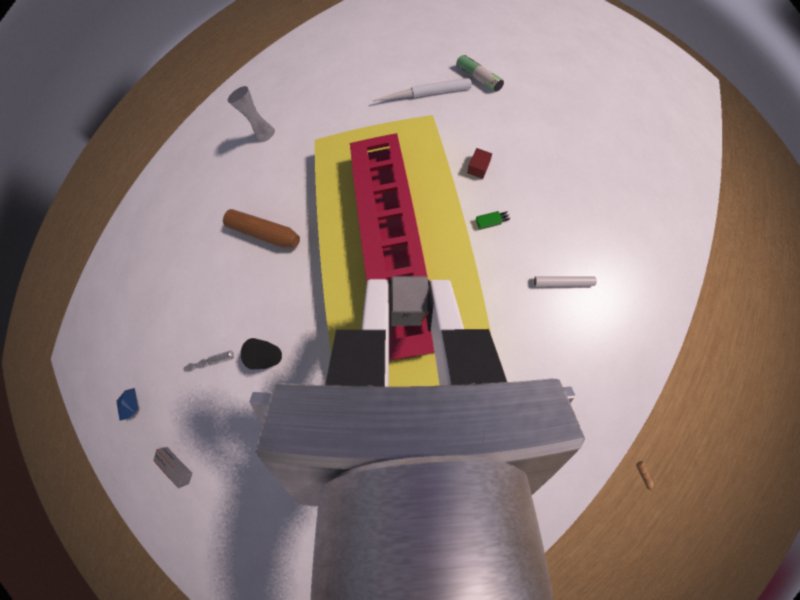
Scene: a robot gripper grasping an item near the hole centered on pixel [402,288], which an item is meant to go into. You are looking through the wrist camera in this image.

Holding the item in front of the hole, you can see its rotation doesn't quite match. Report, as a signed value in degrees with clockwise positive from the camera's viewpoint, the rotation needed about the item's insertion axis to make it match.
-9 degrees

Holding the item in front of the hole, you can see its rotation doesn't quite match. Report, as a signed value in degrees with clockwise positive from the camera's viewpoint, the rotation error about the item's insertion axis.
+9 degrees

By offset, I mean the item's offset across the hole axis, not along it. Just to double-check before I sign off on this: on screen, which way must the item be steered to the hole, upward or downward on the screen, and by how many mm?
Upward, 18.6 mm

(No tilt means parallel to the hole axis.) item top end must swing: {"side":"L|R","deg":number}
{"side":"L","deg":7}

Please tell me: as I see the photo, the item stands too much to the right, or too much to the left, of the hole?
Too much to the right

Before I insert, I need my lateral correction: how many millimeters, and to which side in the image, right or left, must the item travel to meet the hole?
3.1 mm, left

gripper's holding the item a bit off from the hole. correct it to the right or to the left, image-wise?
to the left

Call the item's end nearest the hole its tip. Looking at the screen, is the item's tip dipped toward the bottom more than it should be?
Yes

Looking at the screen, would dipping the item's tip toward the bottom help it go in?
No
